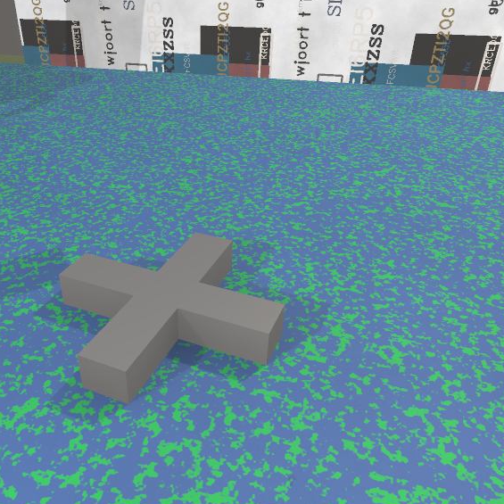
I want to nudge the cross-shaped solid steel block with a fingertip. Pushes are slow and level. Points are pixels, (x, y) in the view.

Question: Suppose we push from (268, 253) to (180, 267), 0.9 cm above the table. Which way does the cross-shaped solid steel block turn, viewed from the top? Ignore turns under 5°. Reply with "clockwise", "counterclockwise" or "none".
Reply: counterclockwise
